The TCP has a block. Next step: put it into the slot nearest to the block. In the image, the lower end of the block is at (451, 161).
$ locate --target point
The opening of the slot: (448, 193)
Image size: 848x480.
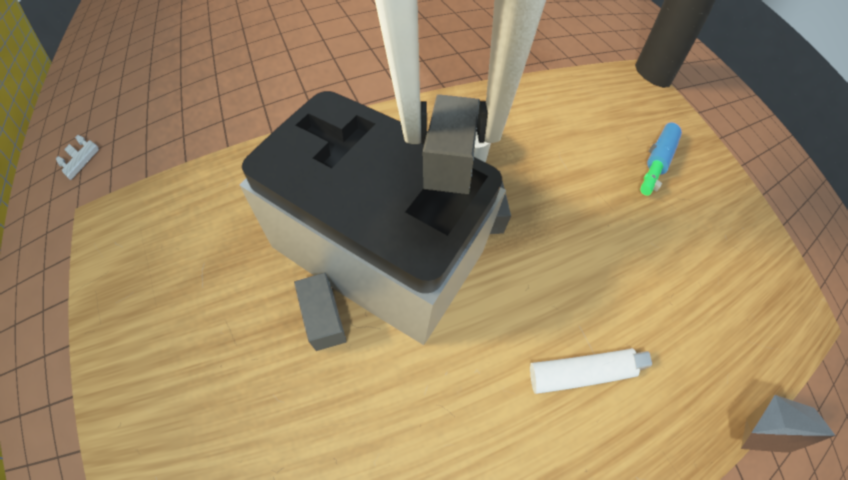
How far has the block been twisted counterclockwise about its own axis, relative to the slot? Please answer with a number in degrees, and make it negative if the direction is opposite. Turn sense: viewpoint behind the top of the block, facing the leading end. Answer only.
22.0
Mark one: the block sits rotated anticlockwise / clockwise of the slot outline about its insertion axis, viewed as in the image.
anticlockwise
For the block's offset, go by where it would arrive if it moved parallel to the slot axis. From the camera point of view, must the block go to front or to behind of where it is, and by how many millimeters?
To front, 10 mm
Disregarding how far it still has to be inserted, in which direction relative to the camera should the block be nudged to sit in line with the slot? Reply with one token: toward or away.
toward
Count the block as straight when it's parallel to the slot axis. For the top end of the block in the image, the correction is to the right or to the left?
right
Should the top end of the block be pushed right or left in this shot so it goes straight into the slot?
Right.
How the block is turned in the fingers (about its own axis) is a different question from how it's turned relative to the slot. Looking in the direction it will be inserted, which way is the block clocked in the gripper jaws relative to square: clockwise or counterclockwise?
Clockwise
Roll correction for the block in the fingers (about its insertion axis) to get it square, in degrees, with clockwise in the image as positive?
-10.8°
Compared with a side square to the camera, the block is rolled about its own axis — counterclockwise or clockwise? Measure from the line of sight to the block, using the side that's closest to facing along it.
clockwise
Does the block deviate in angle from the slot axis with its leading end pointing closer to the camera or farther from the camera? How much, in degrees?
2.5° closer
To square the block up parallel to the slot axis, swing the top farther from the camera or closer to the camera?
closer
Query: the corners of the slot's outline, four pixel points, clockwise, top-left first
(448, 155), (488, 176), (447, 236), (404, 212)
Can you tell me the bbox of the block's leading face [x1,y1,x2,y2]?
[425, 133, 474, 193]
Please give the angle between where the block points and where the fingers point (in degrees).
0.0
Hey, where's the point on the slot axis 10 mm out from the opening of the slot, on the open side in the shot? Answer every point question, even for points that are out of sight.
(450, 179)
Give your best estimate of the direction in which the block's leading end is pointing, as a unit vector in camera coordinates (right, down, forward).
[0.01, 0.54, 0.84]
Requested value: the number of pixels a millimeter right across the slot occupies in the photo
2.3
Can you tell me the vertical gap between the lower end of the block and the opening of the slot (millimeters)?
10
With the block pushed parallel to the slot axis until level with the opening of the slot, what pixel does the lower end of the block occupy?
(449, 176)
